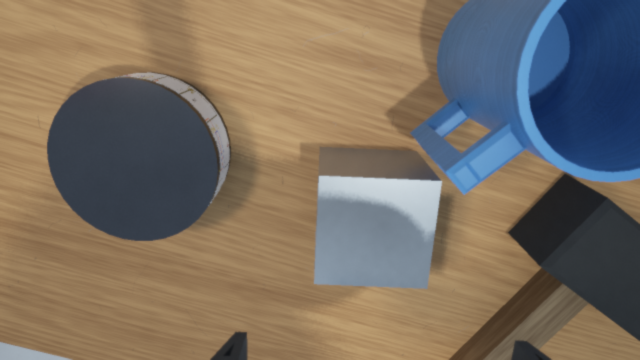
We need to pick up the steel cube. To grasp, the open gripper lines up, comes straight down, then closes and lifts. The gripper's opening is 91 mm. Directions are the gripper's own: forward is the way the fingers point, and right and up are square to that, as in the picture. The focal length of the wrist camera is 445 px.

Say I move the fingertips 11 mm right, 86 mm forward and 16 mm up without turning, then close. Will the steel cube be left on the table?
No.
